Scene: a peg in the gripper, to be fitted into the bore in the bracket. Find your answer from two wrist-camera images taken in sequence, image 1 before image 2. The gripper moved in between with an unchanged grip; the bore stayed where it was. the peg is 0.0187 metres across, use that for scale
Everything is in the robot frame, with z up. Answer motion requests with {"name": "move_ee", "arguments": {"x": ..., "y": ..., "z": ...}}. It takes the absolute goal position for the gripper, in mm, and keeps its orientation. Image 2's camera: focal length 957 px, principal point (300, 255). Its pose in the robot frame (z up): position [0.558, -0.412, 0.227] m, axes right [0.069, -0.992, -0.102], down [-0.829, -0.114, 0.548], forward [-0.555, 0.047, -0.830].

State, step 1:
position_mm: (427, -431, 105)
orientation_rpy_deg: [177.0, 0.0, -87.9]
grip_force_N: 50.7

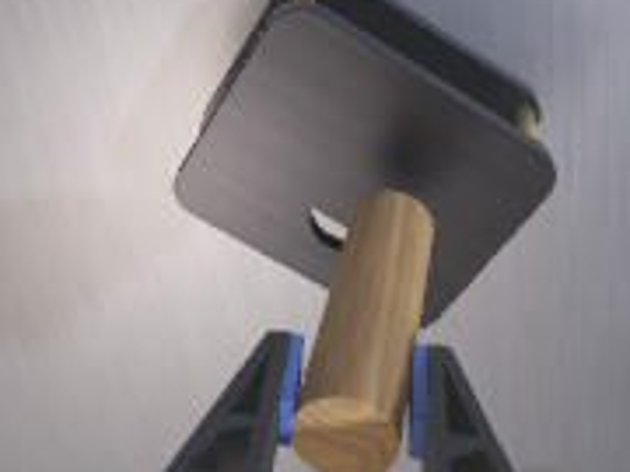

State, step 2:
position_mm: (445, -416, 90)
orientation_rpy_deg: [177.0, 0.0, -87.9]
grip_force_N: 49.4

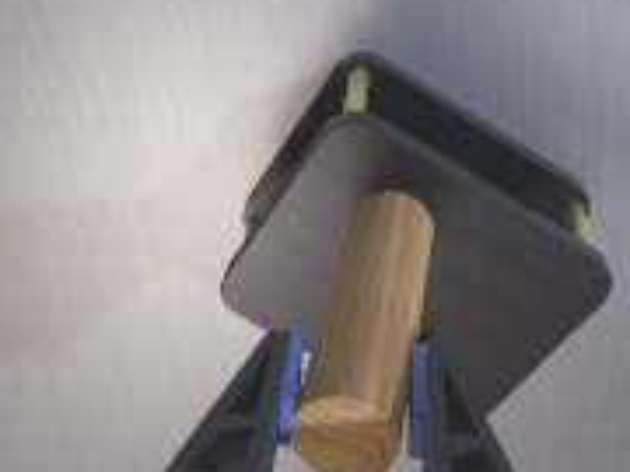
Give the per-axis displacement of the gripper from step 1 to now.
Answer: (18, 15, -15)
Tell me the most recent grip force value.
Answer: 49.4 N
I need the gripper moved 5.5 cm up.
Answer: {"name": "move_ee", "arguments": {"x": 445, "y": -416, "z": 145}}
